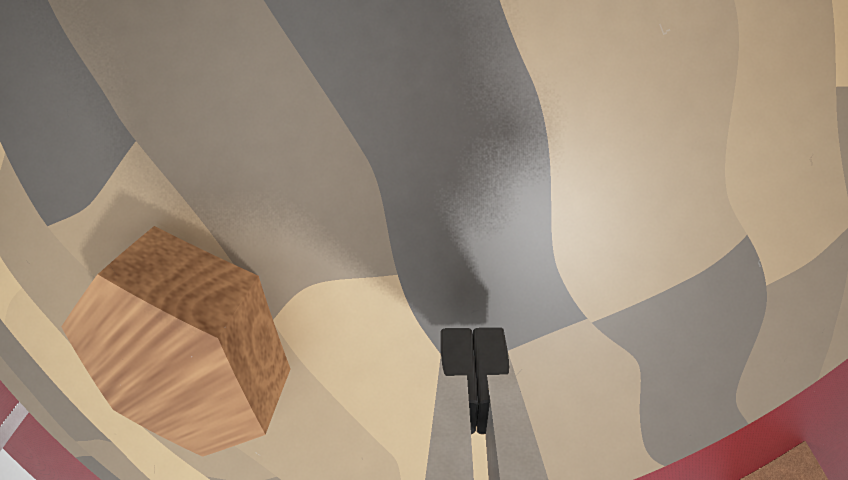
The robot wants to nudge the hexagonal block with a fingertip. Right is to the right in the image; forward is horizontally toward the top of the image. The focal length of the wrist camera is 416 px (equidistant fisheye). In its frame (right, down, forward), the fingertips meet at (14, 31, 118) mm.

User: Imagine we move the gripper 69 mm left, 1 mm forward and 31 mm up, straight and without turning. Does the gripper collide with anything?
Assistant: No.
